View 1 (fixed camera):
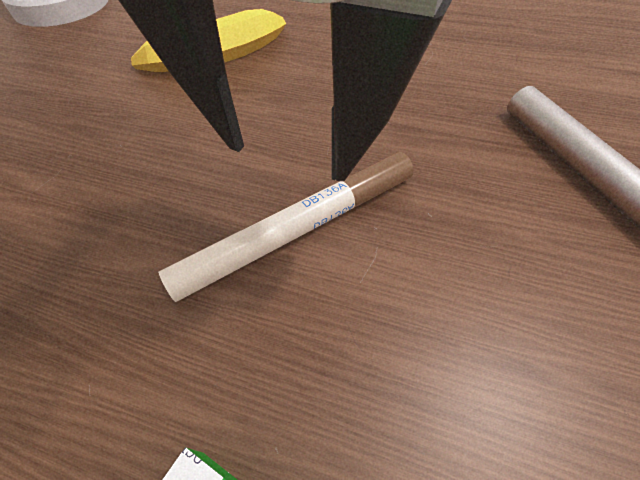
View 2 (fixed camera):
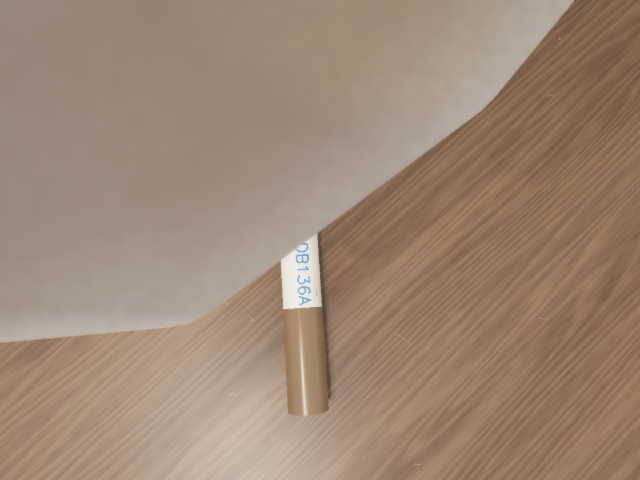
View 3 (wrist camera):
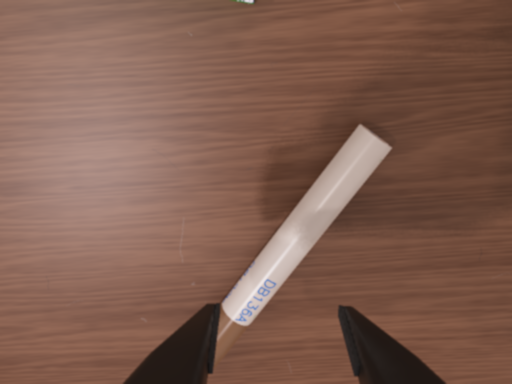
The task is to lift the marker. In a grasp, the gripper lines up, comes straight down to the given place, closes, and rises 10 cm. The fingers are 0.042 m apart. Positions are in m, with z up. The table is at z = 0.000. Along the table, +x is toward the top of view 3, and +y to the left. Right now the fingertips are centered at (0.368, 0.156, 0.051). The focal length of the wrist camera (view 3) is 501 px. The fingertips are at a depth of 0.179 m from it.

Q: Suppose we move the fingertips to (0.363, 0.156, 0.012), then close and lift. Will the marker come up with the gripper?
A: No

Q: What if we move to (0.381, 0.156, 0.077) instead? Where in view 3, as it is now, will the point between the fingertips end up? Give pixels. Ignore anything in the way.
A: (283, 319)

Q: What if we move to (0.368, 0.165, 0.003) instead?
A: (254, 249)

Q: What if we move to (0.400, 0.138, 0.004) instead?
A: (318, 184)

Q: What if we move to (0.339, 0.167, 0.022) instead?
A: (250, 331)
